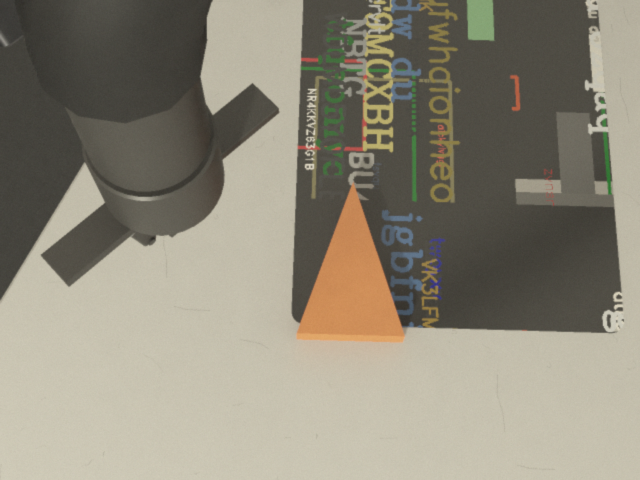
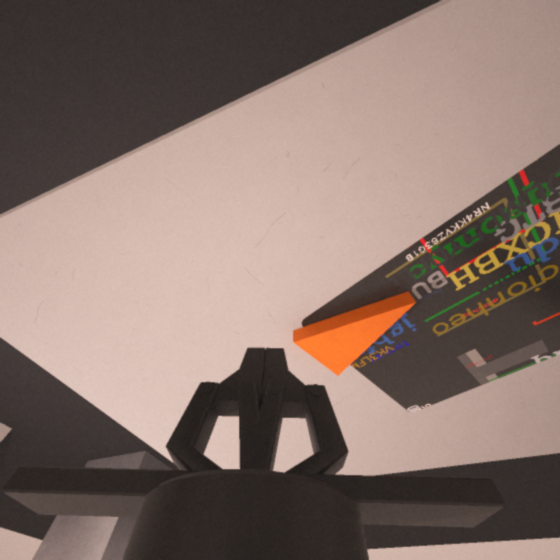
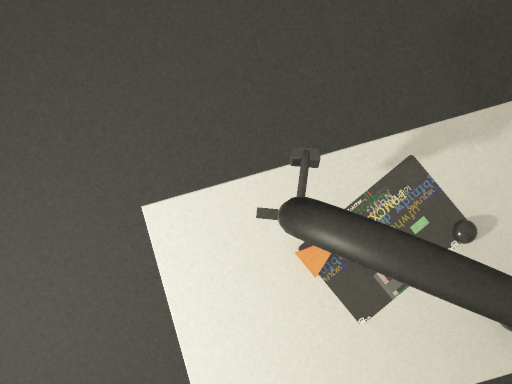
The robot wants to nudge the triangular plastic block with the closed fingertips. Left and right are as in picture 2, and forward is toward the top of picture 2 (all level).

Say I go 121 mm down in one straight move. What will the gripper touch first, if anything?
The table
